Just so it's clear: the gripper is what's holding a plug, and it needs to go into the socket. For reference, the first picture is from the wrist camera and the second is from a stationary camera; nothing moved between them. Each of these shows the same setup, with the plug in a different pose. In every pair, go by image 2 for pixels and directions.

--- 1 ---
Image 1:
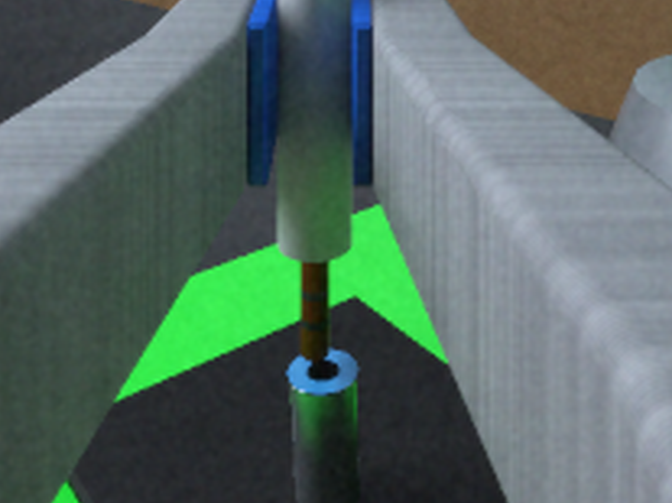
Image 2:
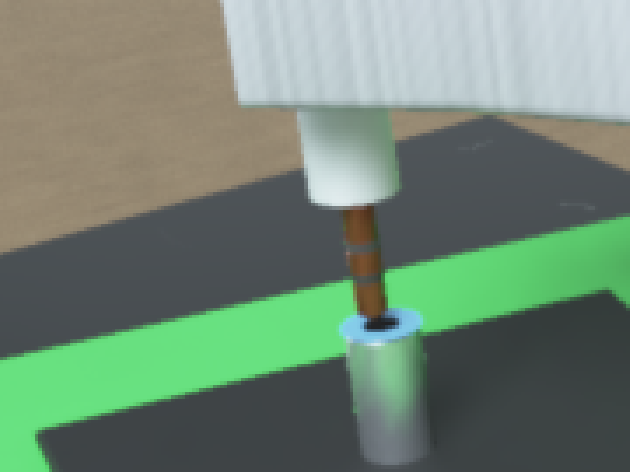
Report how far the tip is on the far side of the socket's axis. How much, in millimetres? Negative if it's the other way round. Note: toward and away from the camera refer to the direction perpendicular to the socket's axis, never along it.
-0.8
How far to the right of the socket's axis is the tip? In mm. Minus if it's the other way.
-0.7

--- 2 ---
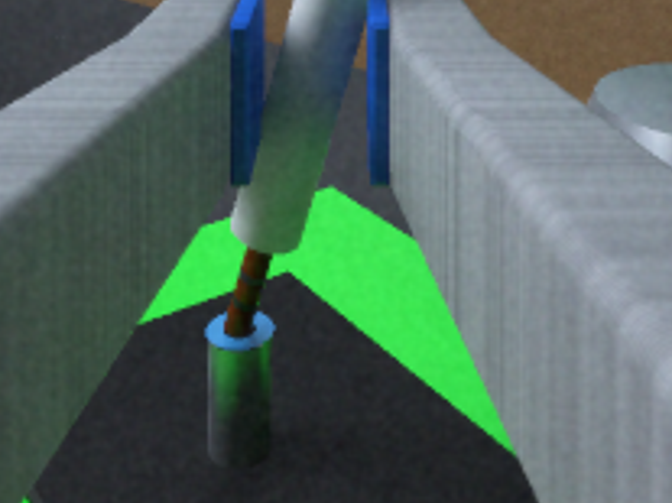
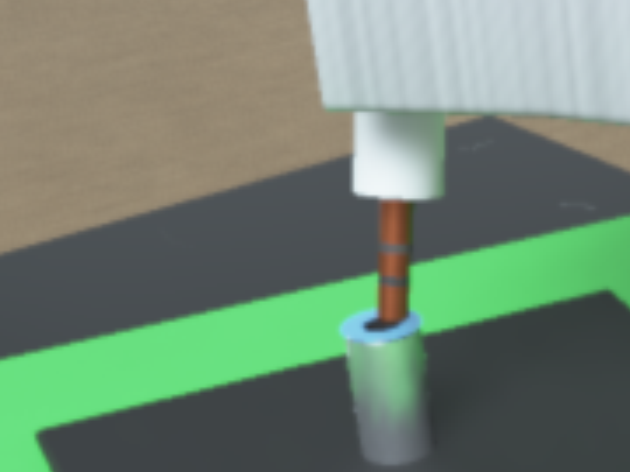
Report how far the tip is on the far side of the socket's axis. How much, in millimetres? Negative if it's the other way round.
-0.8
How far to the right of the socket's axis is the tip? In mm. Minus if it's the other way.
1.2

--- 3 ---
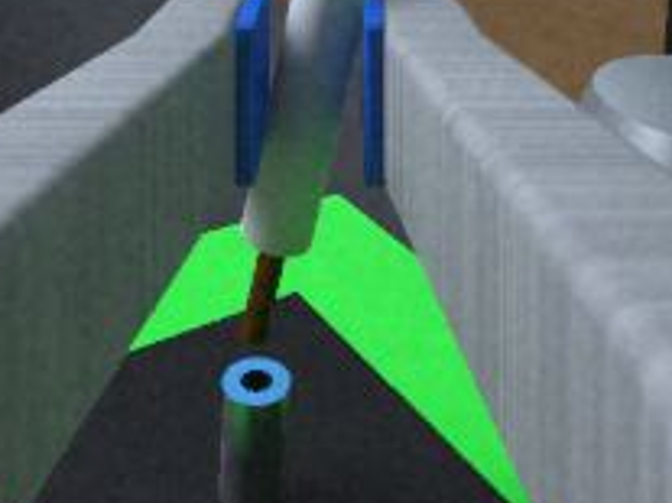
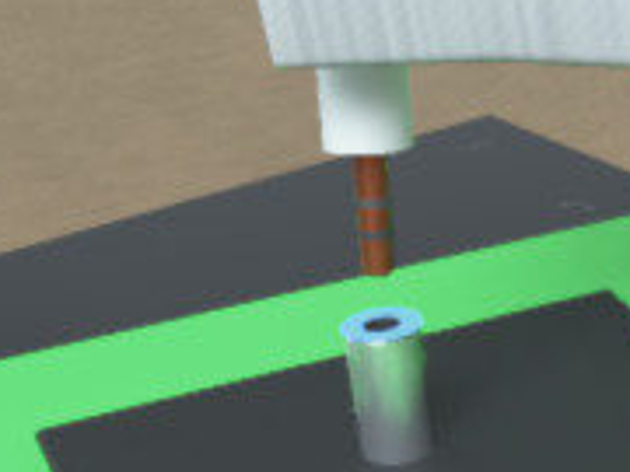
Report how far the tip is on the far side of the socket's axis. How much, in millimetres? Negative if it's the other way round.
-0.9
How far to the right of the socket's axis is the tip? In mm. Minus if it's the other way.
0.5

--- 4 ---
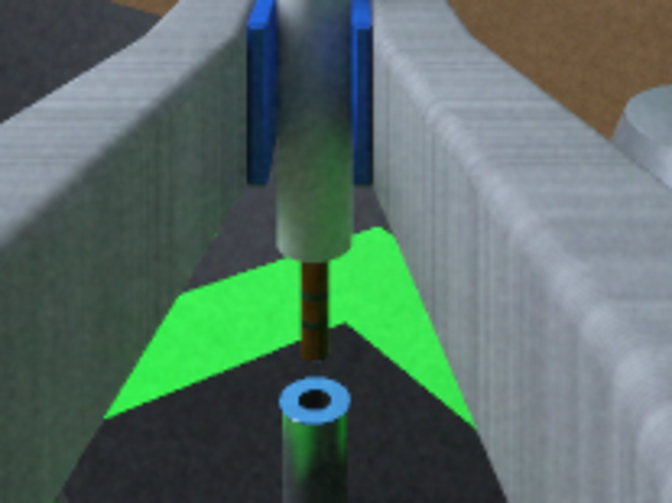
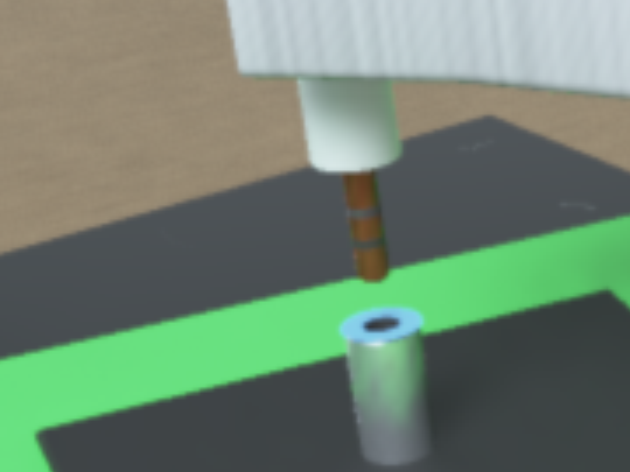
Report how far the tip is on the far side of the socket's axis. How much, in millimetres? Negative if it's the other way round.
0.0
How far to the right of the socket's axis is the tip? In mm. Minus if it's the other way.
0.0

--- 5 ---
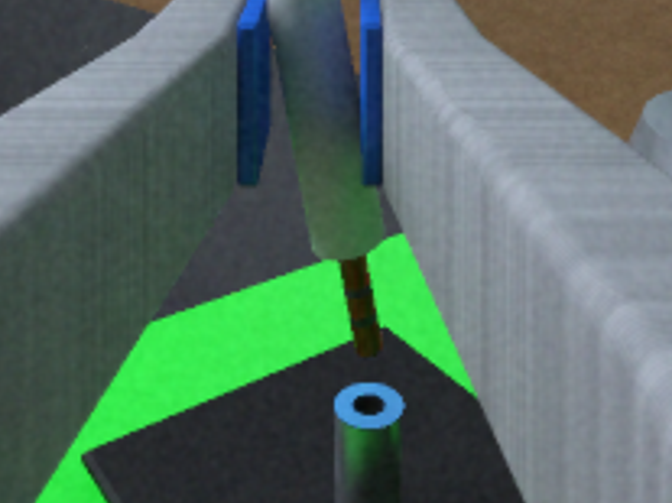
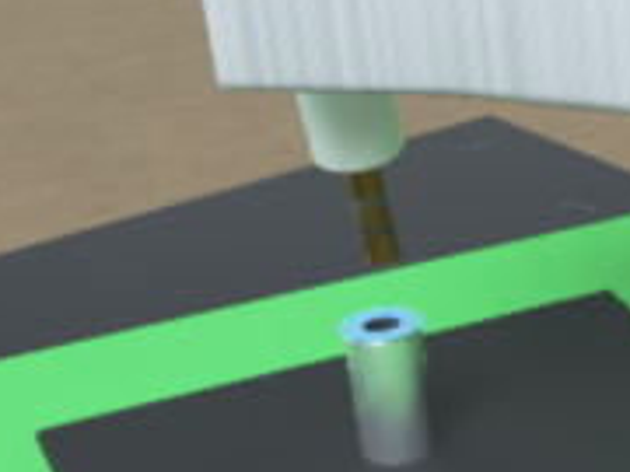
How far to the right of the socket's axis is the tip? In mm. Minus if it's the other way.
1.4

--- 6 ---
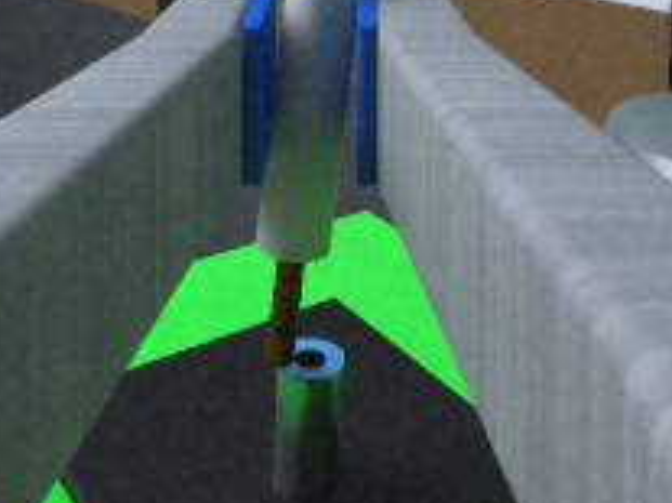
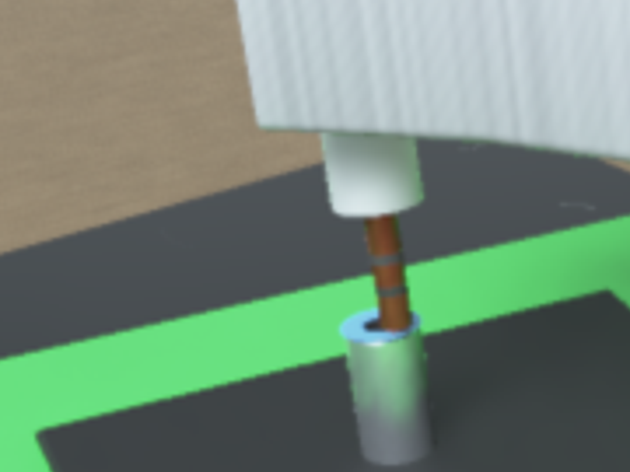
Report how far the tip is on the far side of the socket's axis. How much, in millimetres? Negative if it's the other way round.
-4.6
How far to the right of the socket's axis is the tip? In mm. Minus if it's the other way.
1.6
